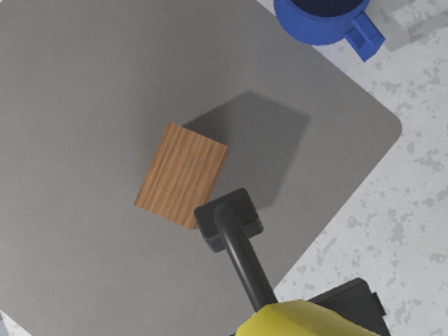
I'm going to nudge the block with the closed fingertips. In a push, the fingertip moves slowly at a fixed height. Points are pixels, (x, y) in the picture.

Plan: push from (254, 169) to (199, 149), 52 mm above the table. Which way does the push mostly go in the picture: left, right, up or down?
left

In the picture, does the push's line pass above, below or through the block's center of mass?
Above it

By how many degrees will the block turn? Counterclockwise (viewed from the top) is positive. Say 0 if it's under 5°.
30
